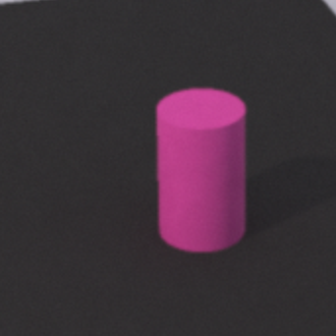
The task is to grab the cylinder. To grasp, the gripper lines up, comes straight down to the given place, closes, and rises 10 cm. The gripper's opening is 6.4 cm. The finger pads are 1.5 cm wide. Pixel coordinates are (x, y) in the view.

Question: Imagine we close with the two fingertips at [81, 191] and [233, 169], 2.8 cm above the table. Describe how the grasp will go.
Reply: A finger hits the cylinder on the way in.
